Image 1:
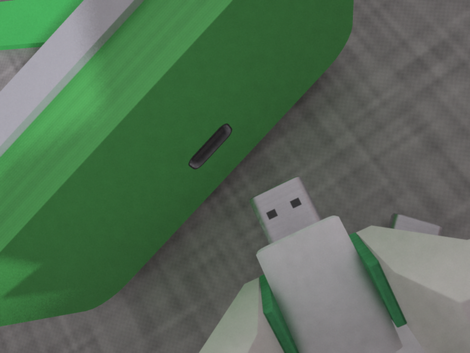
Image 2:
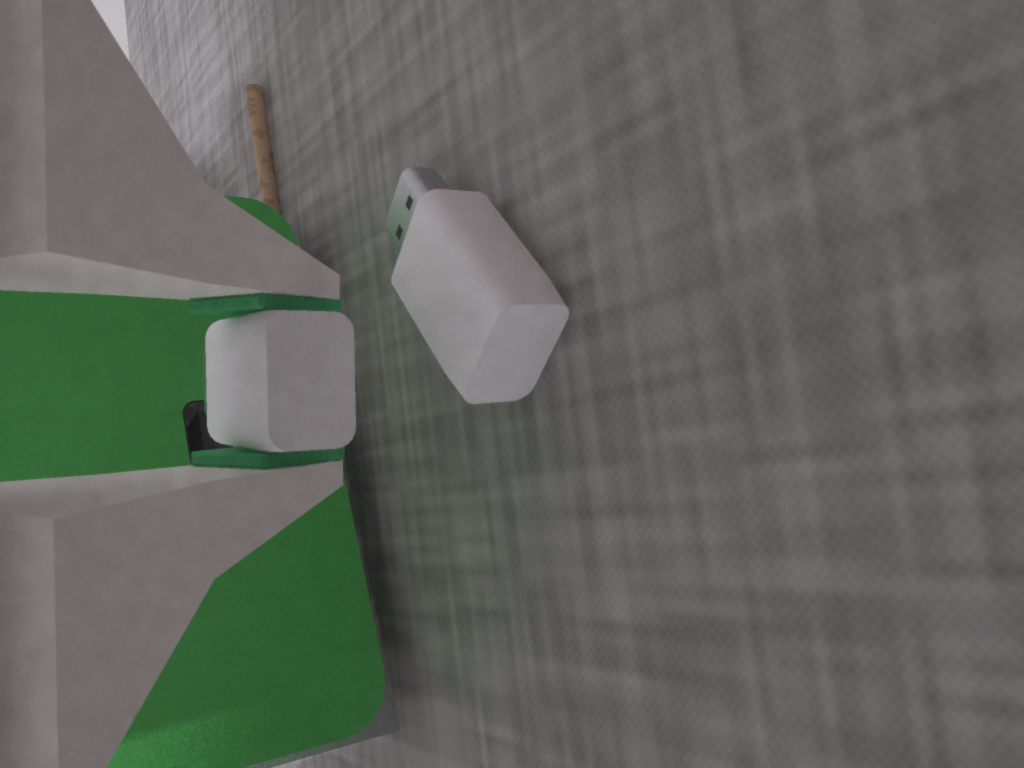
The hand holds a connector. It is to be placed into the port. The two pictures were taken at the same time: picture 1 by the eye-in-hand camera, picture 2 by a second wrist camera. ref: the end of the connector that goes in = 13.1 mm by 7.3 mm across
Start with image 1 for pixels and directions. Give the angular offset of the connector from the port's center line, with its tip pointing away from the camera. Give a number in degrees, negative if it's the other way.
1

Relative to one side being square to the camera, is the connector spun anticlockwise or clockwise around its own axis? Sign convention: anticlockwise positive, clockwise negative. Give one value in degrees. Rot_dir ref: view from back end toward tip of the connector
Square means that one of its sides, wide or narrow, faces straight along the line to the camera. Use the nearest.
2

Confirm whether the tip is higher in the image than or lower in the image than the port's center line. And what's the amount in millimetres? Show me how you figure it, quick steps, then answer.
Tip at [275, 189], port at [210, 146]
Gap along the axis ≈ 20.0 mm
Pushed straight in, it lands at [216, 135]
Its miss has a component of 12.2 px toward the top of the picture
Scale that way ≈ 4.03 px/mm
Offset = 12.2 / 4.03 = 3.0 mm
Answer: Higher, 3.0 mm

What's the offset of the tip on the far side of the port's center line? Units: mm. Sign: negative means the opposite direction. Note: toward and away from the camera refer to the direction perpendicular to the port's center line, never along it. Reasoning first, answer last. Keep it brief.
Image 1: tip at [275, 189], port at [210, 146]
Image 2: tip at [225, 382], port at [209, 435]
Let g be the gap along the axis, d the offset away from image 1's camera, and s the offset downward in image 1
s ≈ -3.0 mm
In image 1 it looks 17.7 mm out along the axis: 0.92 g + 0.39 d + 0.01 s = 17.7
In image 2 it looks -3.4 mm across the axis (right is positive): 0.72 d + 0.7 s = -3.4
Solving: g = 20.0 mm, d = -1.8 mm
Answer: -1.8

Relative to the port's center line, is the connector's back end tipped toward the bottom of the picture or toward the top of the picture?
Down

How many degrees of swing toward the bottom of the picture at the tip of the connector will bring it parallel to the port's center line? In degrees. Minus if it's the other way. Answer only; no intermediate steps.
21

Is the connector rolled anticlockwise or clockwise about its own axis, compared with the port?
Clockwise

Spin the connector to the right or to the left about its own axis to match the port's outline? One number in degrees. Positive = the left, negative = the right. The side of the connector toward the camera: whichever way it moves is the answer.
2
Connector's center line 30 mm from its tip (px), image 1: [335, 315]
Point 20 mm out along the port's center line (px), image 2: [238, 397]
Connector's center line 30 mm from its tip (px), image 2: [286, 380]
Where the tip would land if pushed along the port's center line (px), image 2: [196, 421]

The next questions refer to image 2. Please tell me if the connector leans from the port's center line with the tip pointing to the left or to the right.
Left

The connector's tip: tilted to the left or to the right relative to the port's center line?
Left
